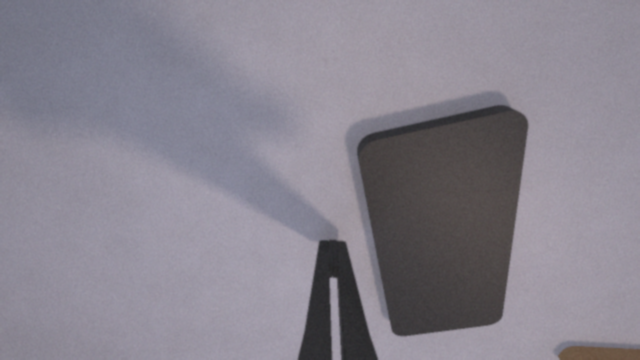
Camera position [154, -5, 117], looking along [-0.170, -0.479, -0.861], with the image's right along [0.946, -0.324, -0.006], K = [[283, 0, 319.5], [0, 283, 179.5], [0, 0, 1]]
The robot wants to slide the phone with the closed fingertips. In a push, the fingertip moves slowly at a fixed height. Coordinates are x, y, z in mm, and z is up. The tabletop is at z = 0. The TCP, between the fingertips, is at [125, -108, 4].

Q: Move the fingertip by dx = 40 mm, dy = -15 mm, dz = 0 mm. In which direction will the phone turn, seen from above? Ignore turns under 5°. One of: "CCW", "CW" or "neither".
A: neither

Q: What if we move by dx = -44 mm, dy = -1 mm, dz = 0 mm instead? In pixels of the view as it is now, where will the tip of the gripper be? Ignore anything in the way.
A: [257, 264]
